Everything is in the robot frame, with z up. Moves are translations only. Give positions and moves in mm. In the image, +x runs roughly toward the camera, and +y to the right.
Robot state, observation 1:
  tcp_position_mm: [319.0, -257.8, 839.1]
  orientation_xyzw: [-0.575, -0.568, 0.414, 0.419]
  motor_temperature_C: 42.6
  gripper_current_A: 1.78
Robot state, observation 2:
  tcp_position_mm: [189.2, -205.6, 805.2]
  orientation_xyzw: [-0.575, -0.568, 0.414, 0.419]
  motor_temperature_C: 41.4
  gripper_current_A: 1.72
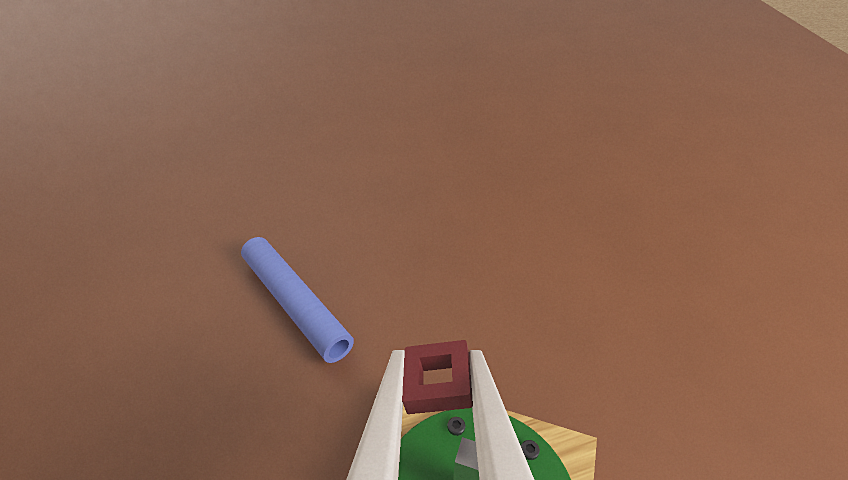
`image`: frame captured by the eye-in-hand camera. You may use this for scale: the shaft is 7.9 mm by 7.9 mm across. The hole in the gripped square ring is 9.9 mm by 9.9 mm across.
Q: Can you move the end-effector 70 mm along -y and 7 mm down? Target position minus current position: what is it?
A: [0.0, -70.0, -7.0]
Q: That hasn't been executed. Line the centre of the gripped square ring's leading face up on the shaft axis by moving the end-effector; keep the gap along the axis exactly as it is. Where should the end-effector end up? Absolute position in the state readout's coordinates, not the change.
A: [205.0, -196.4, 805.2]
